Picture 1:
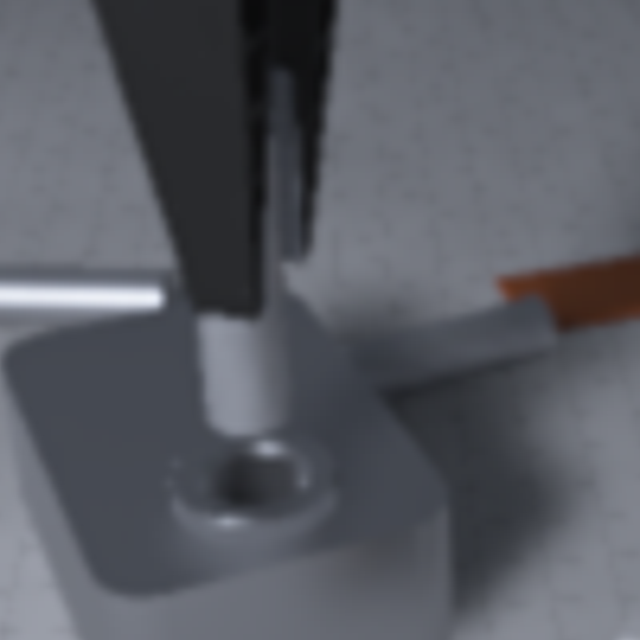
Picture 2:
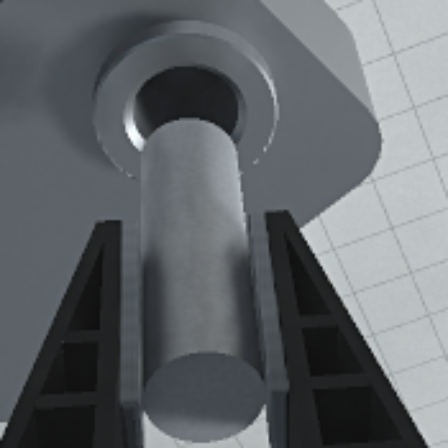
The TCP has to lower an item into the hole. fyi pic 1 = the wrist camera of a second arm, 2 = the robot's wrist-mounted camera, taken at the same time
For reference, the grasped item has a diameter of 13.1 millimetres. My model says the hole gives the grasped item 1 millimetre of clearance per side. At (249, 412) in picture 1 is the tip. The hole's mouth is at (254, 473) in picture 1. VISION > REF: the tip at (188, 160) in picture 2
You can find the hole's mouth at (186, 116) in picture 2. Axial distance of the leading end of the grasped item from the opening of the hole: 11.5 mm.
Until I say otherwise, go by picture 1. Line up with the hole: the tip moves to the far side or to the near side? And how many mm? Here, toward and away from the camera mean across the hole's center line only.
0 mm
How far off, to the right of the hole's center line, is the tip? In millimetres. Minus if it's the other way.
0
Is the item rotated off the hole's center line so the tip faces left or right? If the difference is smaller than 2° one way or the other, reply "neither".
neither
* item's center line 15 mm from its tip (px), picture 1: (243, 328)
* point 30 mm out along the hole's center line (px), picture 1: (240, 308)
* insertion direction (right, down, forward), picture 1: [0.02, 0.87, 0.49]
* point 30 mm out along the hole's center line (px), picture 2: (193, 241)
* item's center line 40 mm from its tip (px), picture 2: (201, 354)
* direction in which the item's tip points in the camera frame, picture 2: [-0.11, -0.57, 0.81]
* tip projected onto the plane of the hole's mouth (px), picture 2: (186, 116)
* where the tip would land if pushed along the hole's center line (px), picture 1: (255, 473)
